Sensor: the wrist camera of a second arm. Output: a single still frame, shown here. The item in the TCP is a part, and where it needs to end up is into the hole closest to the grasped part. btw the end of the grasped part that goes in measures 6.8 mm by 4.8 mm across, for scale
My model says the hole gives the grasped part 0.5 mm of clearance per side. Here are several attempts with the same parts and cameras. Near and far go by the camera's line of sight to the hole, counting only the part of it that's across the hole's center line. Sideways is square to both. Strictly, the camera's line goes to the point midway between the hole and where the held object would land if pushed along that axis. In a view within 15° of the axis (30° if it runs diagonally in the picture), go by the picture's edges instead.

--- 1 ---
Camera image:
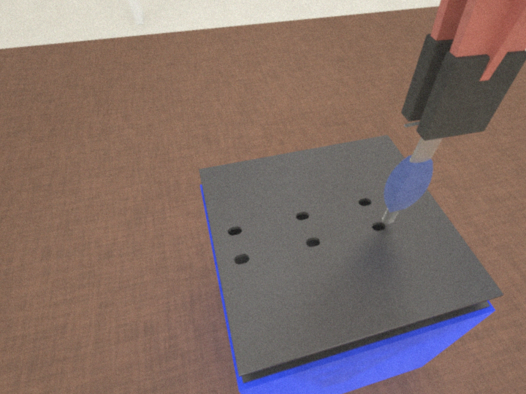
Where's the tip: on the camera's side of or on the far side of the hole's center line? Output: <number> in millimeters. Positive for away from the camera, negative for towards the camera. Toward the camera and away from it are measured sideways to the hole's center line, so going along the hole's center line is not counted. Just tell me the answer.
+2.9
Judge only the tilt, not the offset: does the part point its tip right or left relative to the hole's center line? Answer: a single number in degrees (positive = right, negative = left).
-4
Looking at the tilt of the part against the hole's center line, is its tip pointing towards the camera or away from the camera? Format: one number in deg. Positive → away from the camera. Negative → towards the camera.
+7
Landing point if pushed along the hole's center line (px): [386, 224]
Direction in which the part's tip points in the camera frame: [-0.05, 0.42, 0.90]

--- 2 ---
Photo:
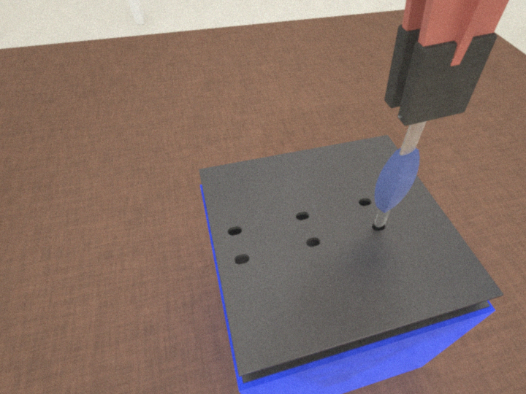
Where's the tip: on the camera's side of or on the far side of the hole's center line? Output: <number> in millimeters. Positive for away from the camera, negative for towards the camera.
-0.4
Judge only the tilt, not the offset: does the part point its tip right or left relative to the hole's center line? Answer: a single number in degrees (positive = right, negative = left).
-1
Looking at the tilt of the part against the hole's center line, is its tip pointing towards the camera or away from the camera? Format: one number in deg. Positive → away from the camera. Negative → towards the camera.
-2
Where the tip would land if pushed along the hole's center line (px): [378, 226]
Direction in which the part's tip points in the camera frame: [-0.05, 0.56, 0.82]

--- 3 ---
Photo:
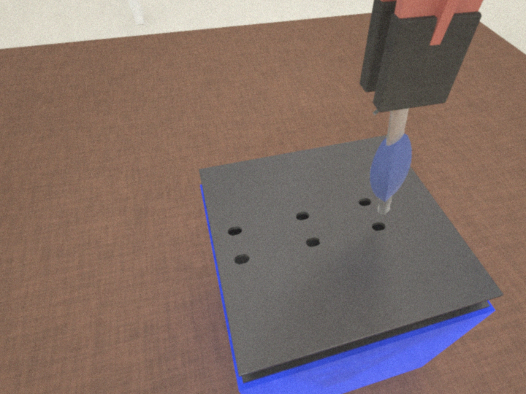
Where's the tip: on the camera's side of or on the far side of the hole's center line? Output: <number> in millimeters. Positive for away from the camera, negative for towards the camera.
+1.4
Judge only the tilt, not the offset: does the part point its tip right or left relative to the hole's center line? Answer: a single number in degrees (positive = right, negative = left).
+6
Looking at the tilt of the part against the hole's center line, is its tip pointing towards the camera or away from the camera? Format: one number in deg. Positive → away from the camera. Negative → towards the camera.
+8
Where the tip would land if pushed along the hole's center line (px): [378, 224]
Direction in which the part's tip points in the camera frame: [0.13, 0.47, 0.87]

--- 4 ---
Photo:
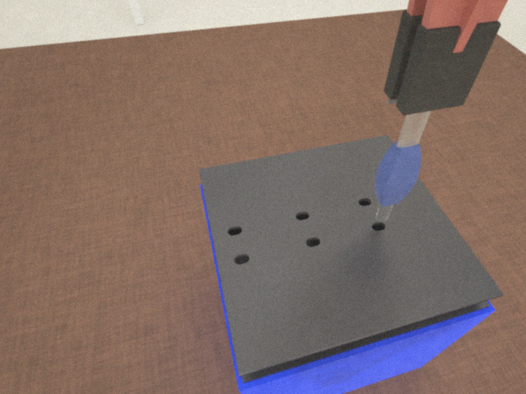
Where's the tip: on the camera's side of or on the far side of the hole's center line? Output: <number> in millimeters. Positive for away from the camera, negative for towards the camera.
0.0
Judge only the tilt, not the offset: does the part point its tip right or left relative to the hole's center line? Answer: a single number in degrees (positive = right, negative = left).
0
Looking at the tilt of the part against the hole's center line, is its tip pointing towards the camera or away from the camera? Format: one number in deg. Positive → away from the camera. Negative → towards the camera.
0
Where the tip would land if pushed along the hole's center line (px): [378, 226]
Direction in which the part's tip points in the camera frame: [-0.02, 0.55, 0.84]

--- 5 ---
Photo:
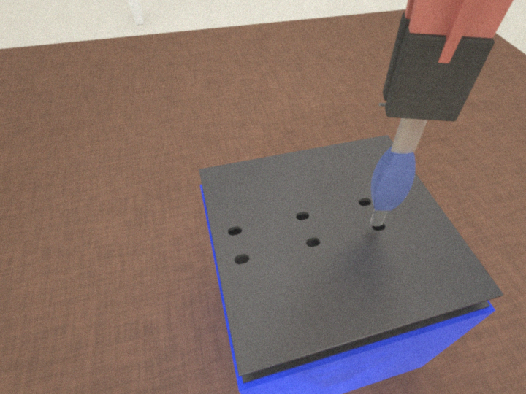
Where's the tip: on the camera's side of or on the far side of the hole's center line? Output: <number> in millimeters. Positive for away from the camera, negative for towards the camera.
-2.9
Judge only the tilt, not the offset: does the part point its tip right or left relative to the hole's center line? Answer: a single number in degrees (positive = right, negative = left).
-1
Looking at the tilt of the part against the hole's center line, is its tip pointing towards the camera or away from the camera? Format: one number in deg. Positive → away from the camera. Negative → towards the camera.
+1
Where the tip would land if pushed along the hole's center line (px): [374, 229]
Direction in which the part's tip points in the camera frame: [-0.04, 0.53, 0.85]

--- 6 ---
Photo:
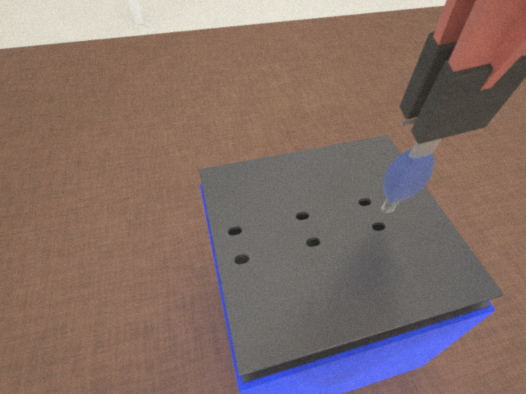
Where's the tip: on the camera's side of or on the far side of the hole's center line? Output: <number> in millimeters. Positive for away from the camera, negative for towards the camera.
+3.1
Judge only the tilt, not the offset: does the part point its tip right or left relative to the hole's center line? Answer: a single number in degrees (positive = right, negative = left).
-6
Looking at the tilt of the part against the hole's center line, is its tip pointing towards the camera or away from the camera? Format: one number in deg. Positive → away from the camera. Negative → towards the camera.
+14
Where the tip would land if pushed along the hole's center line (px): [382, 223]
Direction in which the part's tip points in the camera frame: [-0.02, 0.30, 0.95]
